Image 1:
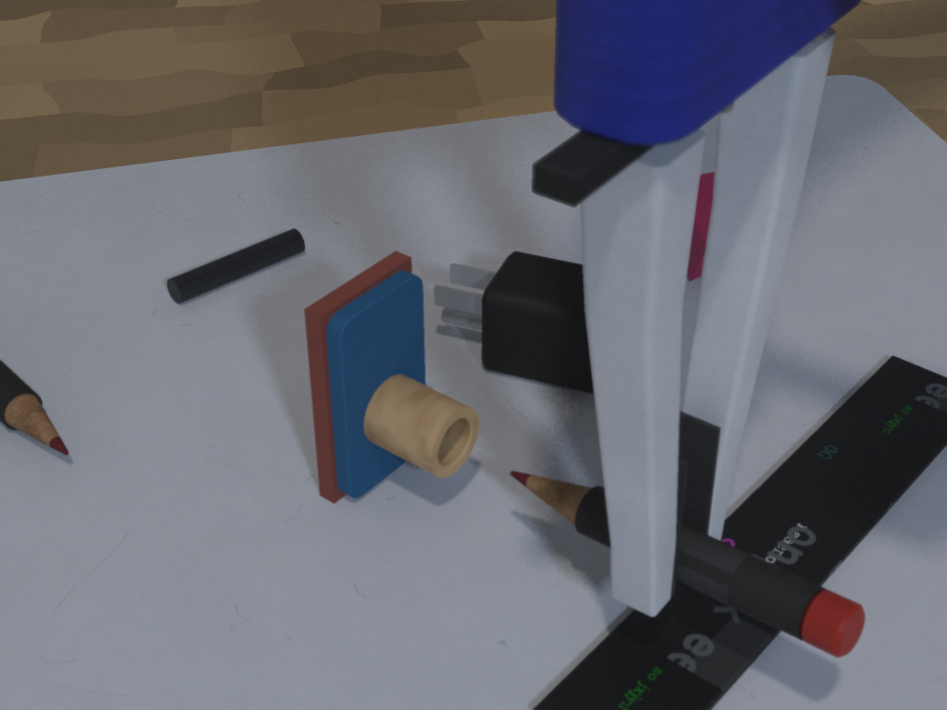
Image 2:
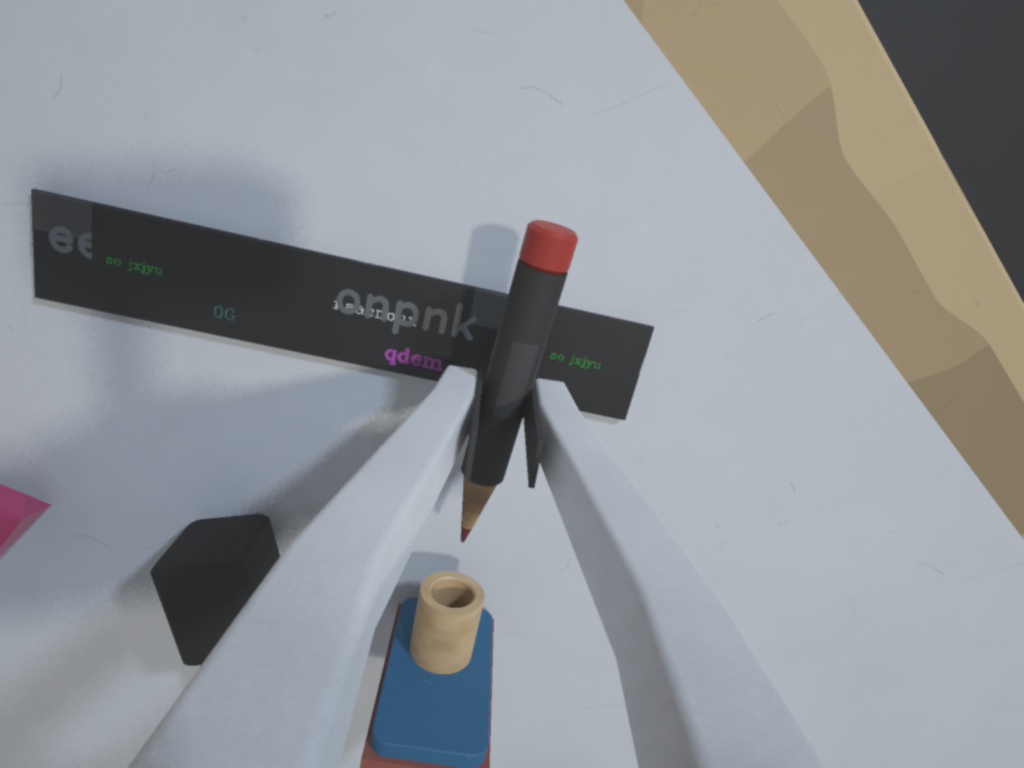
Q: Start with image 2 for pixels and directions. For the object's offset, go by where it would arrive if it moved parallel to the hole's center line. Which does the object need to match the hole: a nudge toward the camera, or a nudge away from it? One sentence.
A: It needs a nudge toward the camera.
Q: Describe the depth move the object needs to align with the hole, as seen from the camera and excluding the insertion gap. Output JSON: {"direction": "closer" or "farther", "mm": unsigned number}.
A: {"direction": "closer", "mm": 1}
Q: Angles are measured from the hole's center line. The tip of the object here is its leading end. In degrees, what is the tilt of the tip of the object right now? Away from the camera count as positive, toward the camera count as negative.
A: +6°
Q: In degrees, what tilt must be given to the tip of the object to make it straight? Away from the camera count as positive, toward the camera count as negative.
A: -6°
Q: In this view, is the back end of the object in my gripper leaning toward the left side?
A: No
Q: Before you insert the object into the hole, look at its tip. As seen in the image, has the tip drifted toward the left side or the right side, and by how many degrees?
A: The left side, 4 degrees
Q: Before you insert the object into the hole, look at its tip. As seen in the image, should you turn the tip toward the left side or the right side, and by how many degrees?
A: The right side, 4 degrees
